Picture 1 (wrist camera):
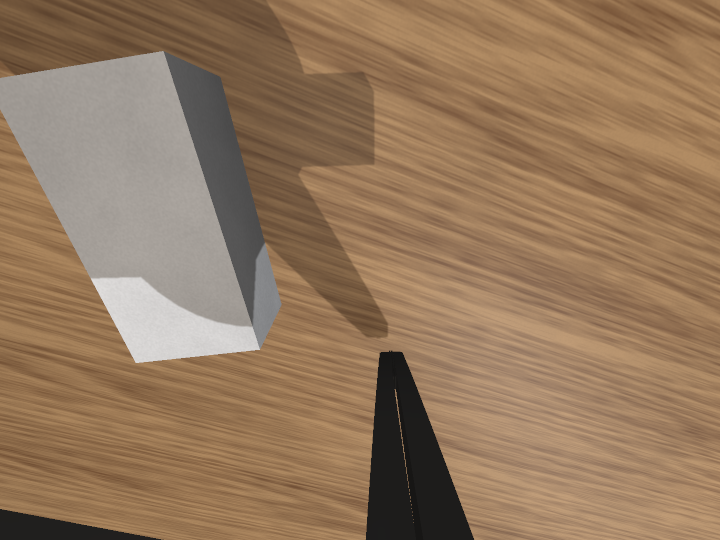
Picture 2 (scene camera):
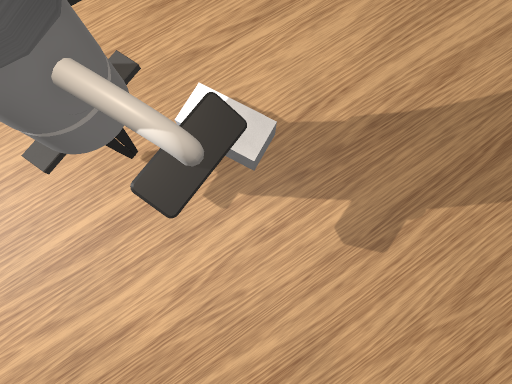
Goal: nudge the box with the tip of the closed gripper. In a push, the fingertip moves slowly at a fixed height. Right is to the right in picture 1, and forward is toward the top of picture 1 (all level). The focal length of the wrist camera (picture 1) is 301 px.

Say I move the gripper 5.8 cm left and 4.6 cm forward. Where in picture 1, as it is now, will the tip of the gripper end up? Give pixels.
(229, 251)

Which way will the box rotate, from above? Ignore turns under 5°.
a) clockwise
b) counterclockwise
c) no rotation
a
